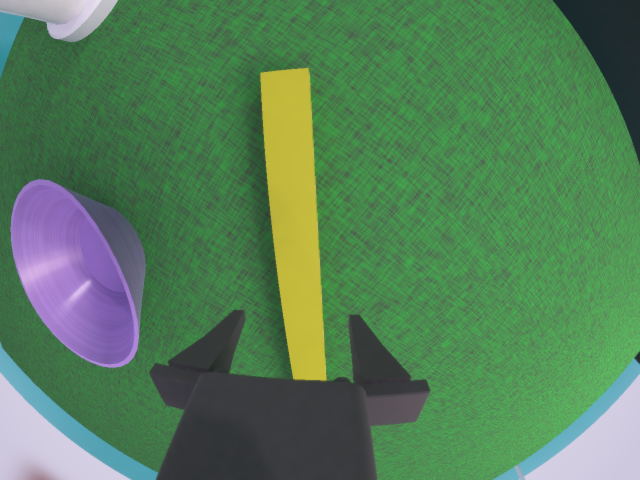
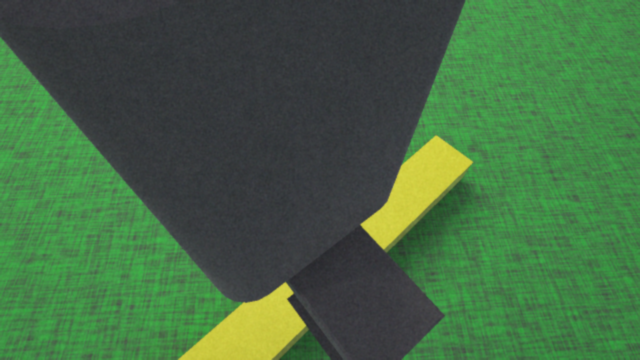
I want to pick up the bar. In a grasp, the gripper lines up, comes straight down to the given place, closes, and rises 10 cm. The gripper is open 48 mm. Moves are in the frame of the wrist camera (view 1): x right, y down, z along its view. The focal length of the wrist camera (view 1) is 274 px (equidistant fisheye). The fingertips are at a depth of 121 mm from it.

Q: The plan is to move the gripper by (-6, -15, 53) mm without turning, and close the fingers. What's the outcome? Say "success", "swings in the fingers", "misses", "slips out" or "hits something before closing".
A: success
